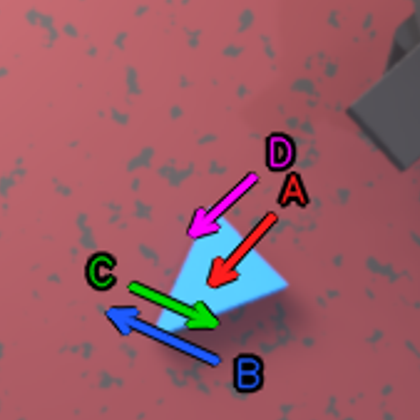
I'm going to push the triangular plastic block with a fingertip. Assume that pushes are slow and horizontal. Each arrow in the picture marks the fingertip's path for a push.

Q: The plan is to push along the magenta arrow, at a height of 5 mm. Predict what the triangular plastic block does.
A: It slides, and turns counterclockwise by about 35° (seen from above).
